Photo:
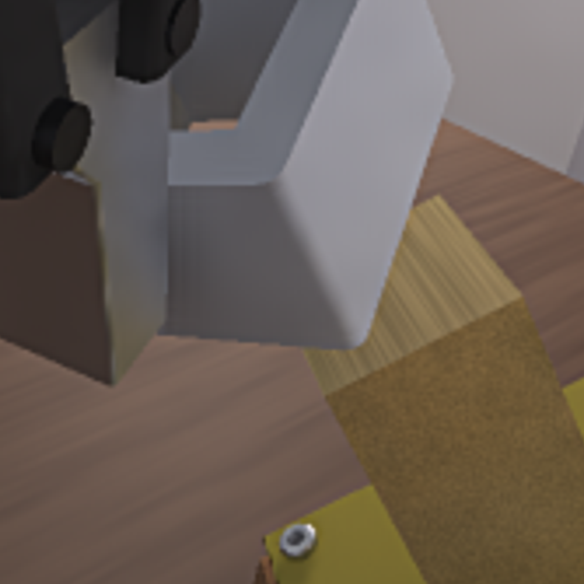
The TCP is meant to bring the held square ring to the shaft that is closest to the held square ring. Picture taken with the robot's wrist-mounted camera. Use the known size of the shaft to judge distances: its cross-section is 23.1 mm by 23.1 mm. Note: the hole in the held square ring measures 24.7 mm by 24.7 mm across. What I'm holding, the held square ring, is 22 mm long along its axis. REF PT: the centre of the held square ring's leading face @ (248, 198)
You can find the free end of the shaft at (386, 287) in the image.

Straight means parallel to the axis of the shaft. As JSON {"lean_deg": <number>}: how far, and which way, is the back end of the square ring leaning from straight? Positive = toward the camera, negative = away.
{"lean_deg": 9}
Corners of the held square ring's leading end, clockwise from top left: (167, 88), (457, 72), (362, 354), (35, 326)
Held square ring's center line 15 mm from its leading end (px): (194, 96)
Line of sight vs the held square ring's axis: 50 deg
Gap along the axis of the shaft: 18 mm
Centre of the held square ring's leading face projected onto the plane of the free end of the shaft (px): (313, 320)
